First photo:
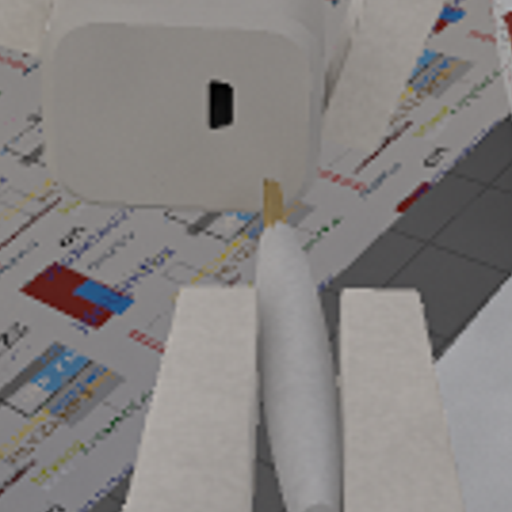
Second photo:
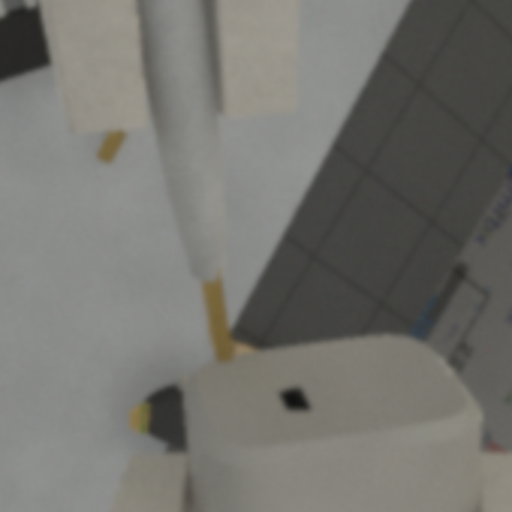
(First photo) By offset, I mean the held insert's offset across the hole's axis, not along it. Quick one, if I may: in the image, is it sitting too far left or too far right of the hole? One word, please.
right

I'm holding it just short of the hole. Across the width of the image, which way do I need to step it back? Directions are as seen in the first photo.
To the left.

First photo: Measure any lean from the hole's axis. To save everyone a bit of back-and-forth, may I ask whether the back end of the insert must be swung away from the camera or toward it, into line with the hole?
Away

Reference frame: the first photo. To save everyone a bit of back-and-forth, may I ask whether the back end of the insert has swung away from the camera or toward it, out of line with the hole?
Toward

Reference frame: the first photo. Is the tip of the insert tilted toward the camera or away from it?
away

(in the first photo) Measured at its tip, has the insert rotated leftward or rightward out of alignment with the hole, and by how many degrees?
Leftward, 4.7°

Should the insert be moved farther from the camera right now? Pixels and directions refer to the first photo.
No
